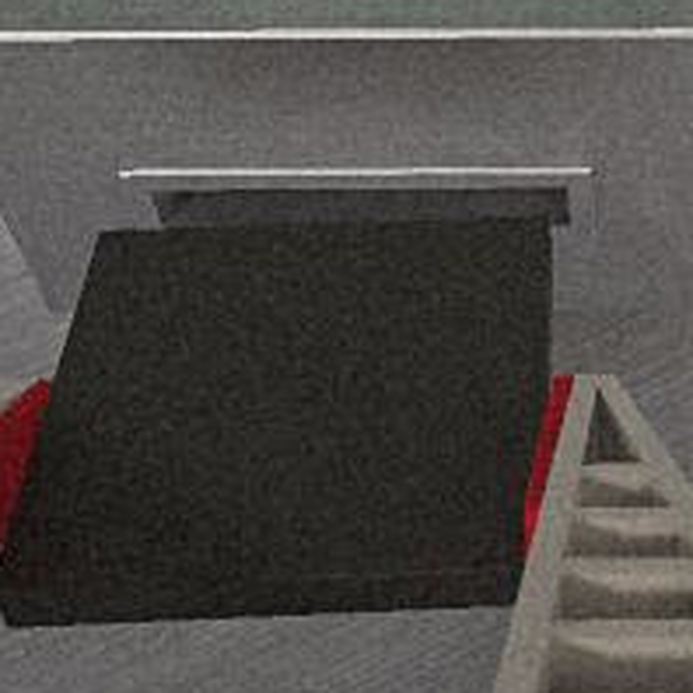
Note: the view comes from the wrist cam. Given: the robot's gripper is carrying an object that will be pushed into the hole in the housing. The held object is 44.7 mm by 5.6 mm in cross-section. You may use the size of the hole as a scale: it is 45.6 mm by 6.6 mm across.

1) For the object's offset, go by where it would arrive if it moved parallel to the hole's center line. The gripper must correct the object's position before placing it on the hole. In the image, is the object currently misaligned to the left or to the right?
To the left
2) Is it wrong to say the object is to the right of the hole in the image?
Yes
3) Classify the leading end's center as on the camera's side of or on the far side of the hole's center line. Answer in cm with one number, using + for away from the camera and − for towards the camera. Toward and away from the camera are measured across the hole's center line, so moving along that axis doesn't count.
-1.00
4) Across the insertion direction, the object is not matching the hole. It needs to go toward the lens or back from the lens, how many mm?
Back from the lens, 10.0 mm.
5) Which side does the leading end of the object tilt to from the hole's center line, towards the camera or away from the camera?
away
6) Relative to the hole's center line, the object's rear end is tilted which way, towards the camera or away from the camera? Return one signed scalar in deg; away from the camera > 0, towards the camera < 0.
-6.8
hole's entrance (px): (363, 208)
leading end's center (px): (330, 241)
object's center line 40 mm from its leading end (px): (275, 579)
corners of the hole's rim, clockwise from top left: (149, 190), (567, 187), (570, 225), (163, 228)
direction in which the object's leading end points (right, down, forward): [-0.06, -0.66, 0.75]
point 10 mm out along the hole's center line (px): (351, 280)
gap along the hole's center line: 1.30 cm
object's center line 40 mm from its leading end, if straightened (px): (267, 608)
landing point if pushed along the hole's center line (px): (347, 145)
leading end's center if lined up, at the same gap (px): (348, 302)
